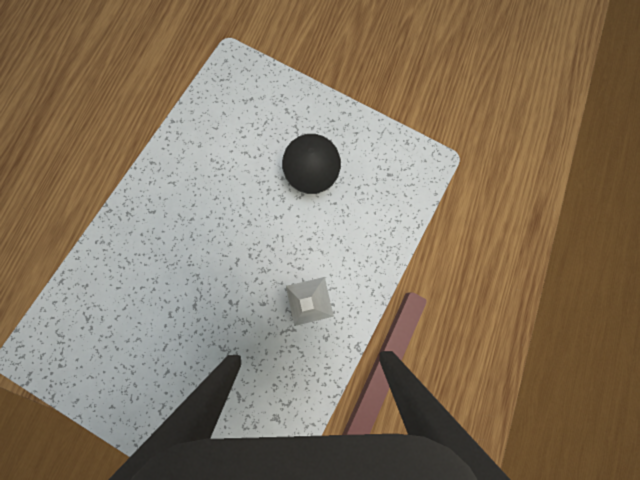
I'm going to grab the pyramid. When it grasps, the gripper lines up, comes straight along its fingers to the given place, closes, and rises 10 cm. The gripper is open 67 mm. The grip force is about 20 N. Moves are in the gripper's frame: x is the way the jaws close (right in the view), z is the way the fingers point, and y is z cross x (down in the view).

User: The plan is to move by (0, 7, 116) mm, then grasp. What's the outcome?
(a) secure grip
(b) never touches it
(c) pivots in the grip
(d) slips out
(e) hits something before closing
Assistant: a
